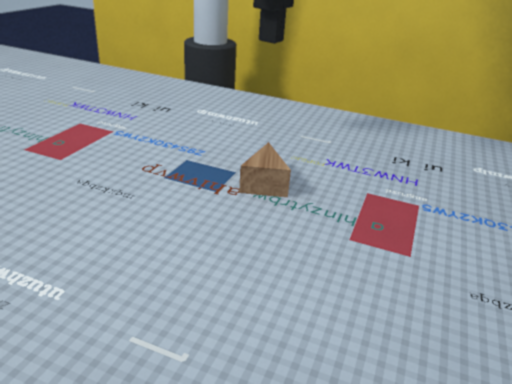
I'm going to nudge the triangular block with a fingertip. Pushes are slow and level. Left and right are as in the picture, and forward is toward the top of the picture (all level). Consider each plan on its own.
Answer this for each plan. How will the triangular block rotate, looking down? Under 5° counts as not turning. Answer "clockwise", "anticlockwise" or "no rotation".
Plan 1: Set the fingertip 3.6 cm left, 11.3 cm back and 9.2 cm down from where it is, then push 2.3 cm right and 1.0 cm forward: anticlockwise
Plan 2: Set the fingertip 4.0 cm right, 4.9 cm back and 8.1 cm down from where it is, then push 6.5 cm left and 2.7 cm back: anticlockwise
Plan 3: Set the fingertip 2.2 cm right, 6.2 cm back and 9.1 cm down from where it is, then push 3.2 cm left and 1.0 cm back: anticlockwise
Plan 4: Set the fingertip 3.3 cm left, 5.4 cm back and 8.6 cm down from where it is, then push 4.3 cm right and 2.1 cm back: clockwise
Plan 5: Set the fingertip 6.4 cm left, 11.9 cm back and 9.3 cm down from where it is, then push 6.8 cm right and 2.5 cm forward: anticlockwise
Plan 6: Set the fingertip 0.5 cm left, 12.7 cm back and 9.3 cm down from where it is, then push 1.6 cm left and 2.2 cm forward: clockwise
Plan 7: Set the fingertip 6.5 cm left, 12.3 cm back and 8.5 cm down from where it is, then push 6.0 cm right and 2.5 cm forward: anticlockwise
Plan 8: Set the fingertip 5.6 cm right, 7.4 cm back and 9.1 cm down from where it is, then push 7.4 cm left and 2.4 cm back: anticlockwise
